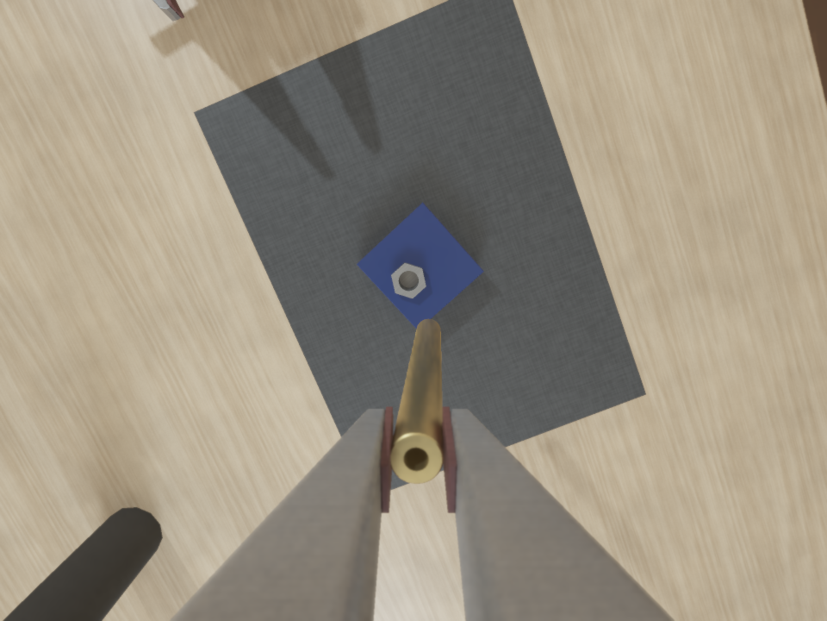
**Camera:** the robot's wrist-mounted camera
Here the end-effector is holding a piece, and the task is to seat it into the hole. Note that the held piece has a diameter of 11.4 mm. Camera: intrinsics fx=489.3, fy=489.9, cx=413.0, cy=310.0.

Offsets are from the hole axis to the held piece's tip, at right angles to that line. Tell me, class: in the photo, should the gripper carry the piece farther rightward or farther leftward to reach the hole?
It should carry it farther leftward.
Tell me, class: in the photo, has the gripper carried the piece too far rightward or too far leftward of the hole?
It has carried it too far rightward.
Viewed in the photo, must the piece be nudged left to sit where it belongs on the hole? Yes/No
Yes
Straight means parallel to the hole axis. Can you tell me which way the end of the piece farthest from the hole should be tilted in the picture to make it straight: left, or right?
Right
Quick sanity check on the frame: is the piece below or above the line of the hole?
Below
